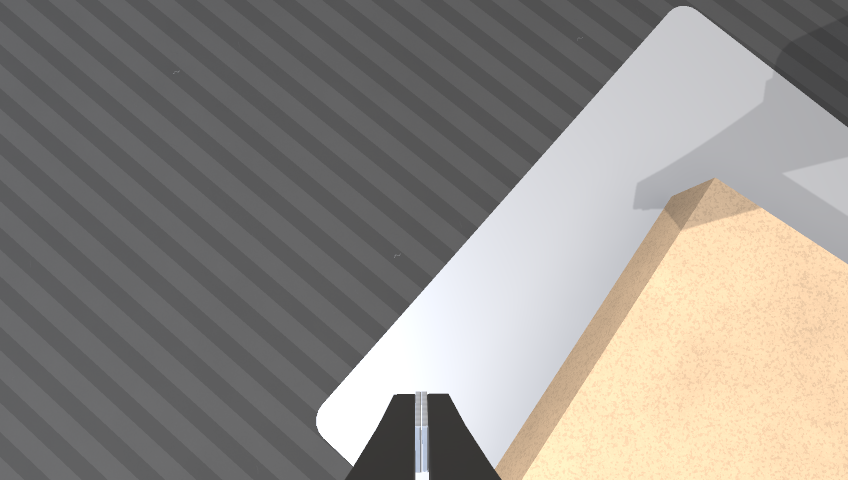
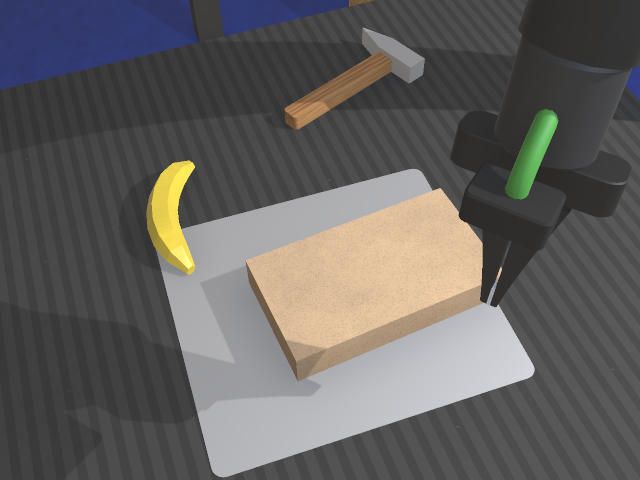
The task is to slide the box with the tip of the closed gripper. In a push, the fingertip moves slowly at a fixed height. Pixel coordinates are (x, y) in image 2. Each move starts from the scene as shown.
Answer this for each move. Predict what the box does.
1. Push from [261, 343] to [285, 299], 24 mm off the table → It slides, and turns clockwise by about 10° (seen from above).
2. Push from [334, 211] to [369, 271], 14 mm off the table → It slides along with almost no turn.
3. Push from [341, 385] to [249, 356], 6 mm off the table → It slides, and turns clockwise by about 15° (seen from above).
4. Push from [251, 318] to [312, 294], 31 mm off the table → It slides along with almost no turn.
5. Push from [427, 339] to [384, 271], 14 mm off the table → It slides, and turns counterclockwise by about 25° (seen from above).
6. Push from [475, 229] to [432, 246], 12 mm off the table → It slides along with almost no turn.
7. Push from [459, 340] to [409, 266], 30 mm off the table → It slides, and turns counterclockwise by about 20° (seen from above).
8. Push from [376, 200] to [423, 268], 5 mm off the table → It slides, and turns clockwise by about 25° (seen from above).
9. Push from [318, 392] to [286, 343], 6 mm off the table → It slides, and turns clockwise by about 20° (seen from above).
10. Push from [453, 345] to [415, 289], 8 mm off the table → It slides, and turns counterclockwise by about 20° (seen from above).
